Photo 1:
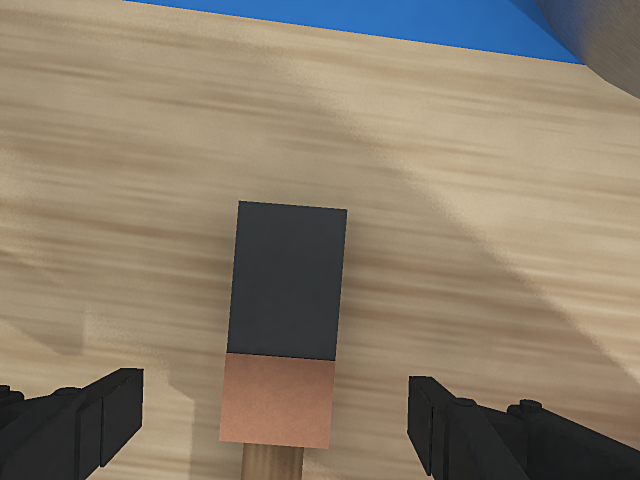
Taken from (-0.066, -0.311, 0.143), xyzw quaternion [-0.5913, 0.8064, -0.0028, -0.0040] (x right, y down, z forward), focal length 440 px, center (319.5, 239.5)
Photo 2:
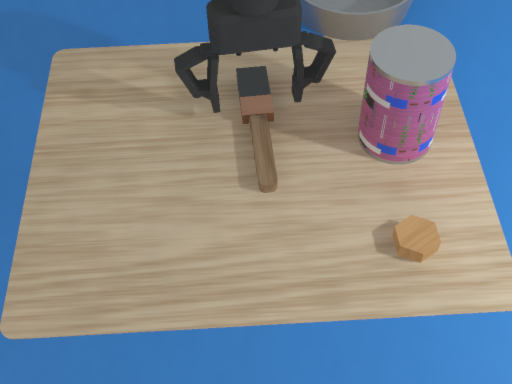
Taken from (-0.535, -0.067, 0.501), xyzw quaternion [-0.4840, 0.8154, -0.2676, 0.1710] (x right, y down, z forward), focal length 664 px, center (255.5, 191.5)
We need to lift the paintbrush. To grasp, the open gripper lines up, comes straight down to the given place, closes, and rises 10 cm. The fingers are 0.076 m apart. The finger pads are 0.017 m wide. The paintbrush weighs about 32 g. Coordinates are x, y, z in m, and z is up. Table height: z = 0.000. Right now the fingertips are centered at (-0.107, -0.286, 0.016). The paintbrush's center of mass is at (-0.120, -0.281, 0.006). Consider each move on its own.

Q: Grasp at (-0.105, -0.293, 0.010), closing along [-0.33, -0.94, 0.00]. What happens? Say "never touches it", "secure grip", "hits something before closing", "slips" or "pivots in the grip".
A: secure grip

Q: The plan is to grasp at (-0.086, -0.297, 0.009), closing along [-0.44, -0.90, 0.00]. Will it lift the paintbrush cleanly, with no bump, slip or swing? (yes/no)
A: yes

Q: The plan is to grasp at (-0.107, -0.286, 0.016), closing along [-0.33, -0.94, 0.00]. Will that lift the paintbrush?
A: No

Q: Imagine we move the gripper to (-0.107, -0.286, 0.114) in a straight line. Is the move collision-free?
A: Yes

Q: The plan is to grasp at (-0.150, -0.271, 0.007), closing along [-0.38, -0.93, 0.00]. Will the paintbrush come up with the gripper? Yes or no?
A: Yes

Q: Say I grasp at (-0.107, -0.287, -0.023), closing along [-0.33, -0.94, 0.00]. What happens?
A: A finger hits the table on the way in.
